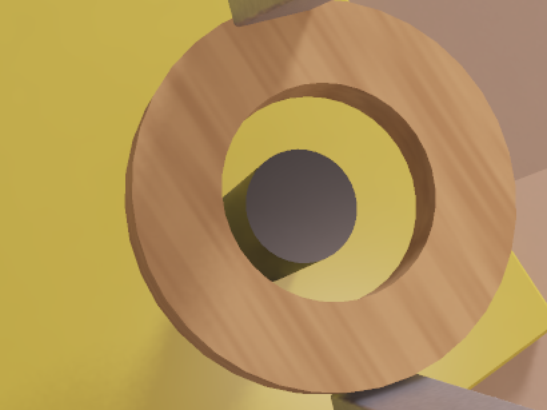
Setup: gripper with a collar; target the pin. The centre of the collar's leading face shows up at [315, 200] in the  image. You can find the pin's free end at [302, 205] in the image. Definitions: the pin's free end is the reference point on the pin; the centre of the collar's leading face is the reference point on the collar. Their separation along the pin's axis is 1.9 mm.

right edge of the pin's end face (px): [357, 207]
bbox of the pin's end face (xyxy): [245, 149, 357, 262]
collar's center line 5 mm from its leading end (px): [327, 193]
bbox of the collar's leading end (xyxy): [125, 17, 493, 393]
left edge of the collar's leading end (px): [124, 192]
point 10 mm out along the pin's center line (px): [325, 190]
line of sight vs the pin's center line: 18.6°
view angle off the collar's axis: 19.2°
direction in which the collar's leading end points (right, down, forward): [-0.22, 0.17, 0.96]
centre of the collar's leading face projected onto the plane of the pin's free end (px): [310, 203]
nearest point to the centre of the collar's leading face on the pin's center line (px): [306, 203]
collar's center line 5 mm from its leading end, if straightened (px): [327, 193]
